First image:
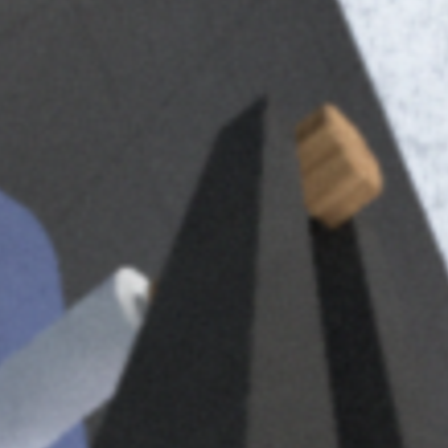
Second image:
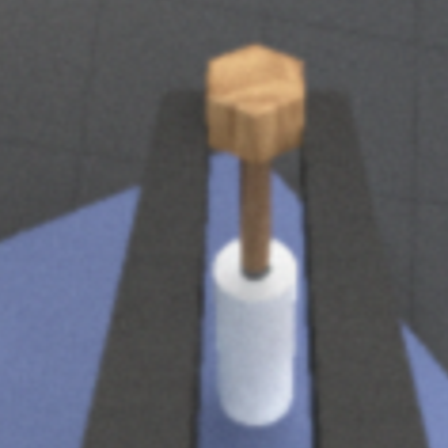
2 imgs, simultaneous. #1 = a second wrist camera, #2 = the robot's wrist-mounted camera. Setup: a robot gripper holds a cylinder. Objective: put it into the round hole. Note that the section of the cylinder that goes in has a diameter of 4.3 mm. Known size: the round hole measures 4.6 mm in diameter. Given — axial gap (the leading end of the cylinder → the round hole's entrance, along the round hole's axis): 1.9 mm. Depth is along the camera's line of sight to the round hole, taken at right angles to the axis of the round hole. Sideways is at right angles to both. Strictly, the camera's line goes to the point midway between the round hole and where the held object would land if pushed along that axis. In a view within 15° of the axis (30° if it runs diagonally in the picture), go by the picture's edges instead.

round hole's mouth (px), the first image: [144, 309]
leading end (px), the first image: [155, 300]
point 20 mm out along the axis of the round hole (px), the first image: [262, 216]
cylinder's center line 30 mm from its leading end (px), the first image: [333, 160]
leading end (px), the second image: [255, 260]
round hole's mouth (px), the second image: [255, 268]
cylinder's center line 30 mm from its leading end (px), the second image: [255, 98]
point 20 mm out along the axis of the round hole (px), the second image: [254, 167]
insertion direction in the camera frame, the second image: [0.00, 0.77, 0.64]
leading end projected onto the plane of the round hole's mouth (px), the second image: [255, 269]
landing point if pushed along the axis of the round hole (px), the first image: [144, 310]
